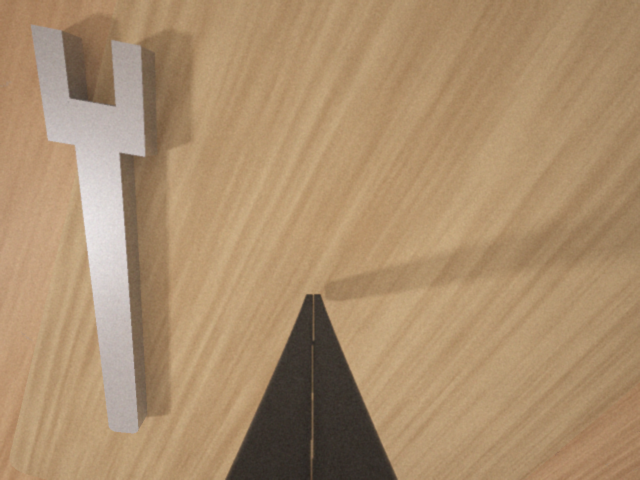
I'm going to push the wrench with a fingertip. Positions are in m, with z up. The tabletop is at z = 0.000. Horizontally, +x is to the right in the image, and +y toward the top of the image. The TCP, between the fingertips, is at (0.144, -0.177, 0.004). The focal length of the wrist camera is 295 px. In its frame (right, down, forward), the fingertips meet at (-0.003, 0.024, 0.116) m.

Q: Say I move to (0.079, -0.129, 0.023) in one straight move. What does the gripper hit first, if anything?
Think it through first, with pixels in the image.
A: Path of the gripper's tip: (313, 301) to (73, 192)
Height above the table: 0.004 m to 0.023 m
Nothing is in the way.
Answer: Nothing
